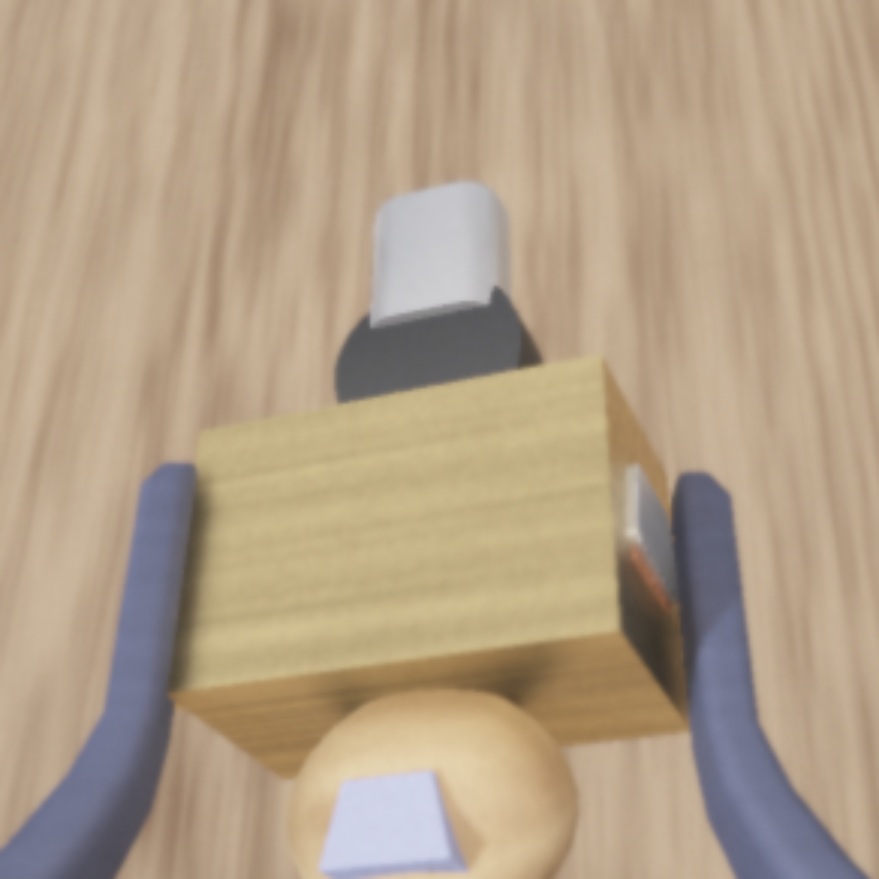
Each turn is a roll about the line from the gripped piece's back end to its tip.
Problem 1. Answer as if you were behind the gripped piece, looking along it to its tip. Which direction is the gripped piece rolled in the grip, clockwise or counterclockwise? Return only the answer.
counterclockwise
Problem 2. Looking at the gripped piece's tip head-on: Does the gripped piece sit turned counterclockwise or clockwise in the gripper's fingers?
clockwise
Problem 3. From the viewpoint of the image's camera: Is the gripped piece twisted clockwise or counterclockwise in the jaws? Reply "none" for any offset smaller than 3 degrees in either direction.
counterclockwise
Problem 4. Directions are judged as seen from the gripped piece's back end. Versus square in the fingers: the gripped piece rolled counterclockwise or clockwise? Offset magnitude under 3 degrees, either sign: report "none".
counterclockwise
